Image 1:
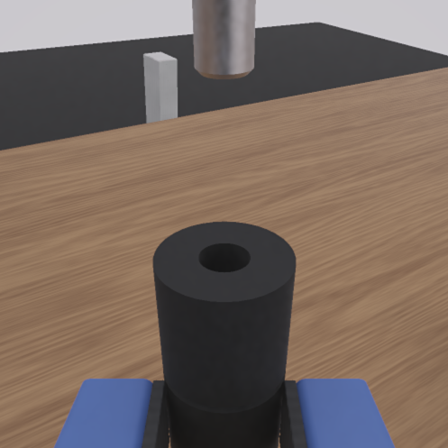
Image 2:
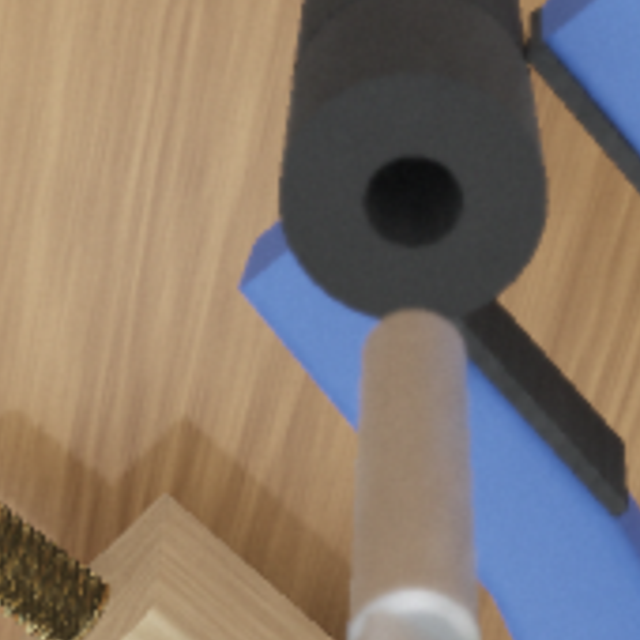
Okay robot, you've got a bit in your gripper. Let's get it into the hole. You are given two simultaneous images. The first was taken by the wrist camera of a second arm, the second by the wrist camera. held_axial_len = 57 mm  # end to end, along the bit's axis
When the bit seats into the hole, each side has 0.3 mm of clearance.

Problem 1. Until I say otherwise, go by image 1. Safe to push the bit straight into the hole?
Yes. It's lined up and straight, so push it straight in.
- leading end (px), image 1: [224, 72]
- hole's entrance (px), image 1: [224, 257]
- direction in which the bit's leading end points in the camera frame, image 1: [0.01, 0.82, 0.58]
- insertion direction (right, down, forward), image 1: [0.00, 0.82, 0.58]
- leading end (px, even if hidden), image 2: [413, 352]
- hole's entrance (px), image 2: [413, 202]
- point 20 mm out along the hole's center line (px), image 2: [415, 361]
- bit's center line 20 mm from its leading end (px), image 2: [413, 572]
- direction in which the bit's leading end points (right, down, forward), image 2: [-0.02, -0.49, 0.87]
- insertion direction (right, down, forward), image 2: [-0.02, -0.49, 0.87]
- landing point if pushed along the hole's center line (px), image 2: [412, 201]
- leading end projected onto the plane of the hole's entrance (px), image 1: [224, 256]
